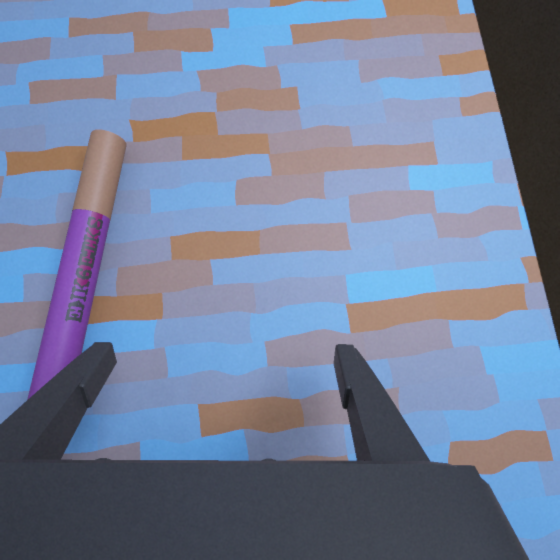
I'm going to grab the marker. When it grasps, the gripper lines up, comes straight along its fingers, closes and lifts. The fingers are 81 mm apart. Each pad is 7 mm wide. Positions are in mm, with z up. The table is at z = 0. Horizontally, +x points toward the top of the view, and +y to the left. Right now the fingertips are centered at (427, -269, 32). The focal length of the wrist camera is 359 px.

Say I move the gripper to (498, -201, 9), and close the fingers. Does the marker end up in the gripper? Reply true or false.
true

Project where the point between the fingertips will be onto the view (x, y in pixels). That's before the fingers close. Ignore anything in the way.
(91, 199)

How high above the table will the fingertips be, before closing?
9 mm

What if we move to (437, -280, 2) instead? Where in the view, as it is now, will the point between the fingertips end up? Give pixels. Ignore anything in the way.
(258, 332)

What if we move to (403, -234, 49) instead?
(99, 435)
